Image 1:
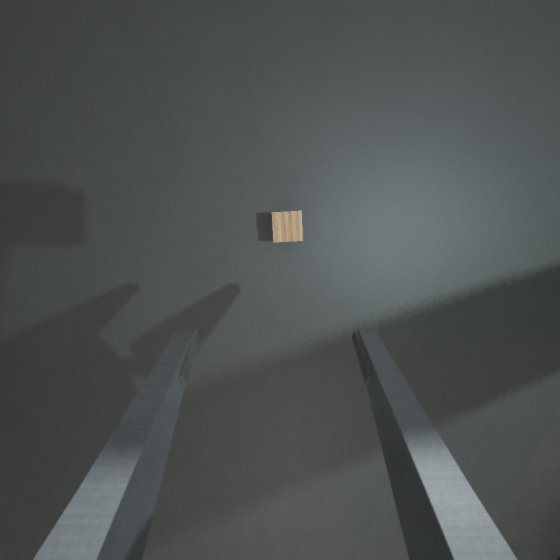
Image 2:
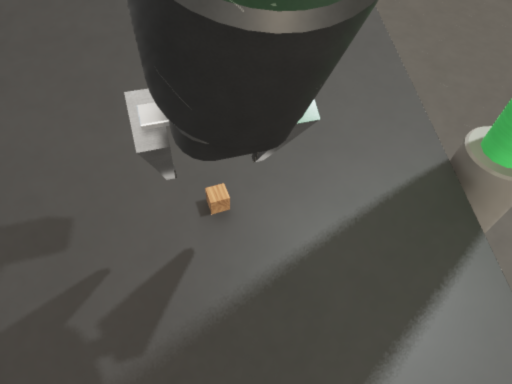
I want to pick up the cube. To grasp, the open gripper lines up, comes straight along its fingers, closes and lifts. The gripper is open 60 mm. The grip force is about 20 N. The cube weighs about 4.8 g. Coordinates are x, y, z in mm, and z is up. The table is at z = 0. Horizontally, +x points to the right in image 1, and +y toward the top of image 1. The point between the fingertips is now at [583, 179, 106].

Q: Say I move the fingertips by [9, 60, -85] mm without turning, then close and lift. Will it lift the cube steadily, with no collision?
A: No

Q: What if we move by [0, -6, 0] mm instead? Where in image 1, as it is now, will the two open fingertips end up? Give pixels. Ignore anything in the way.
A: [200, 346] and [352, 346]

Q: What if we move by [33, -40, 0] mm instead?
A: [282, 422] and [424, 421]

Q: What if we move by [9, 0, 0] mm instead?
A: [220, 333] and [374, 333]

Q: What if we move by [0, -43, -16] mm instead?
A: [213, 404] and [338, 403]
